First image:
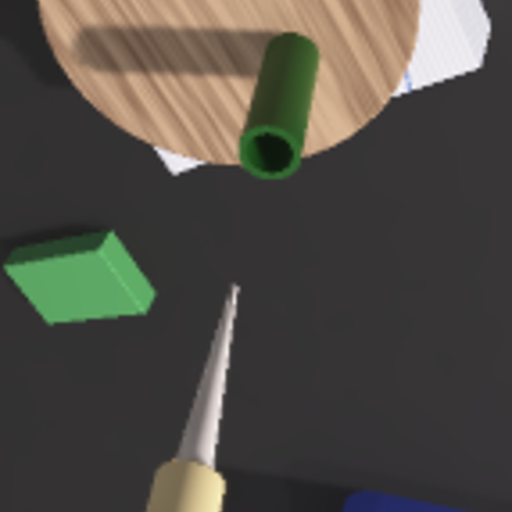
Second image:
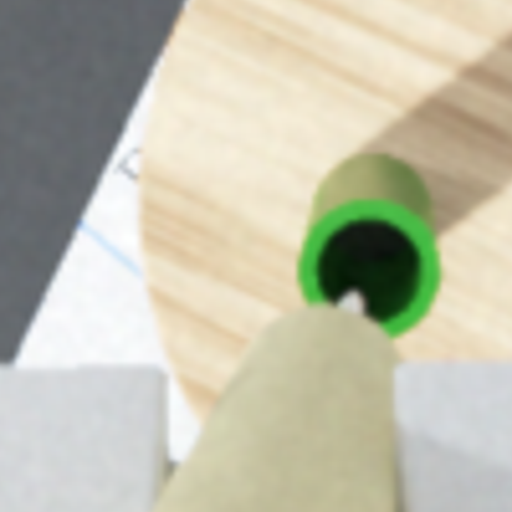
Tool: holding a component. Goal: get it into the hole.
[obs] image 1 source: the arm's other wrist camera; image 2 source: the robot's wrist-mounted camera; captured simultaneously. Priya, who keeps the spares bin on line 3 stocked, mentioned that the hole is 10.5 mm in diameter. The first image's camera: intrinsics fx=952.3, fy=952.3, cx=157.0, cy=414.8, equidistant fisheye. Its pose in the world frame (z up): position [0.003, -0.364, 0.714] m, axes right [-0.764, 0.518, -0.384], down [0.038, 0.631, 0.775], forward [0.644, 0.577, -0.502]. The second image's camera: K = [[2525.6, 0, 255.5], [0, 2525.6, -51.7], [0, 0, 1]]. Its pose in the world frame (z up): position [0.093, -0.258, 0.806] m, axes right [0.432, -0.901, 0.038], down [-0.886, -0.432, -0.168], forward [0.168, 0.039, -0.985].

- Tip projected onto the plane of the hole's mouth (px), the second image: [357, 235]
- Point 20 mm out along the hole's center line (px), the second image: [368, 303]
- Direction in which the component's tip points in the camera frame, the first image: [0.21, -0.78, 0.60]
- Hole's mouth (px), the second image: [369, 271]
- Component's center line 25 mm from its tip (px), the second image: [337, 346]
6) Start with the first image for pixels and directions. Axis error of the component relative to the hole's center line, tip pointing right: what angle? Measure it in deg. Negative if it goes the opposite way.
-0.9
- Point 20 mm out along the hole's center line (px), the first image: [256, 207]
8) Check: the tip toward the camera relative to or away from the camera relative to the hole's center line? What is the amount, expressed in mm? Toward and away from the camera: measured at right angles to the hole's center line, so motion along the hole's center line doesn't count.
3.6 mm away
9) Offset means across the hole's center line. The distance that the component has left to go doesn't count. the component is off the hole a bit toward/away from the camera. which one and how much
away, 3.6 mm
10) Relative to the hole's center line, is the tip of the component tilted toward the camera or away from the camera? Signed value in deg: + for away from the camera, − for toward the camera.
-2.1
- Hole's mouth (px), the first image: [269, 153]
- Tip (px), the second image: [352, 301]
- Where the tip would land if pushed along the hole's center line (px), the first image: [264, 165]
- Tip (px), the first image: [234, 287]
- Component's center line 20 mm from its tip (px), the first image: [216, 365]
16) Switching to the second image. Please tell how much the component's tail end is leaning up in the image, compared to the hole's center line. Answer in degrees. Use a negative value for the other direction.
1.5
